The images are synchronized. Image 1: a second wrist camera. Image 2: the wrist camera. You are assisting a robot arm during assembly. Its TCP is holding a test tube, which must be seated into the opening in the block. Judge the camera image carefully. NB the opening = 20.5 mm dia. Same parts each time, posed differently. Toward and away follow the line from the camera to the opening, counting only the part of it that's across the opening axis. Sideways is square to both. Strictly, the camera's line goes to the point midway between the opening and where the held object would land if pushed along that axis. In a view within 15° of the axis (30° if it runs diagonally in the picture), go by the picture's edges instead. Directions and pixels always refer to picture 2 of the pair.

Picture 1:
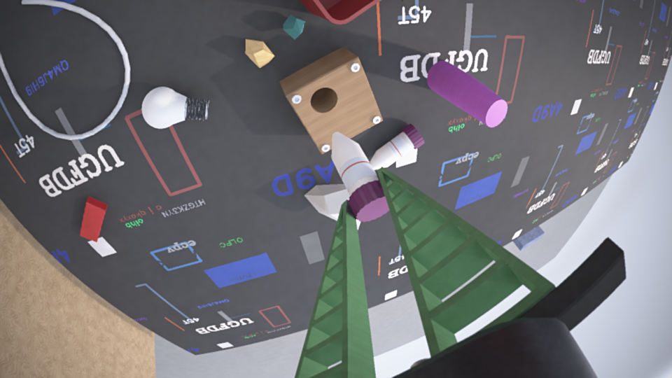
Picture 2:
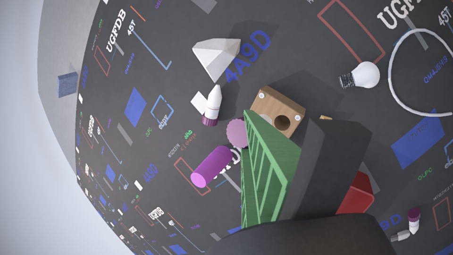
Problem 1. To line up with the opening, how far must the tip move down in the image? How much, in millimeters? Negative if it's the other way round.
+10.2
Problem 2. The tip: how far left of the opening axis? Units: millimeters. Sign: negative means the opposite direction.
+9.4
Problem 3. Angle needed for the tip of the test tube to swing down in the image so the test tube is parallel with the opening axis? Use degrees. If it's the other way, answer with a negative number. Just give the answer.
-7
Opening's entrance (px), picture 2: (282, 123)
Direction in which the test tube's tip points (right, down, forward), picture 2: [0.61, -0.19, 0.77]

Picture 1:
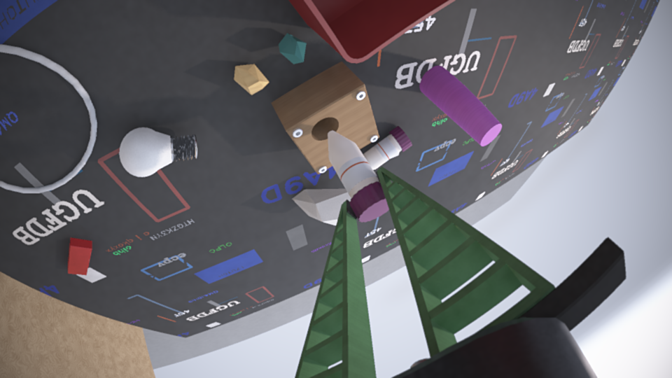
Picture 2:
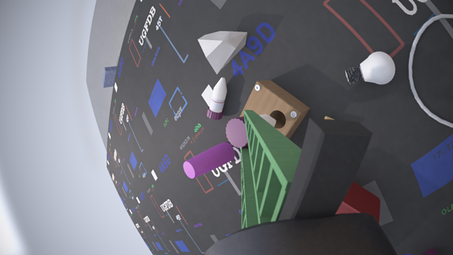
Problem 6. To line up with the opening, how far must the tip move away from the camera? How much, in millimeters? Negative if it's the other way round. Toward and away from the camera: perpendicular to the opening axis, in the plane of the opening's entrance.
-1.8
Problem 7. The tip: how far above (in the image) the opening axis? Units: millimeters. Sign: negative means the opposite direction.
-0.2
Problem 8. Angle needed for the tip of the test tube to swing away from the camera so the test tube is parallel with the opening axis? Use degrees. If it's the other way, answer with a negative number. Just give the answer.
0
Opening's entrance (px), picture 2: (277, 119)
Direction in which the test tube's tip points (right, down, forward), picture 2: [0.68, -0.17, 0.71]

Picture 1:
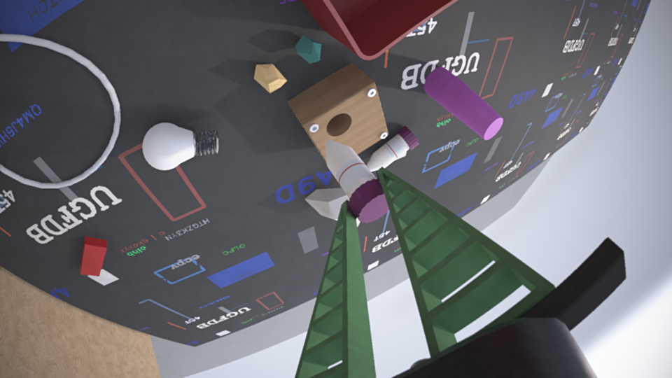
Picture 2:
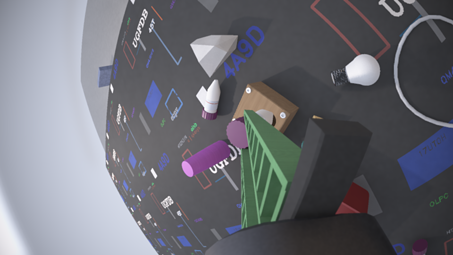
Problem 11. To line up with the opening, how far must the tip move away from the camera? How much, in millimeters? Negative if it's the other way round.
+13.4
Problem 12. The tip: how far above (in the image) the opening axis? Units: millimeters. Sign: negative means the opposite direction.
+4.1
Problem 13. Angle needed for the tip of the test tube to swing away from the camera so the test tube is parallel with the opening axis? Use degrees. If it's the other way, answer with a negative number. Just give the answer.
0
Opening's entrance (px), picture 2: (268, 120)
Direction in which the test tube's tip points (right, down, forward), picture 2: [0.61, -0.32, 0.73]
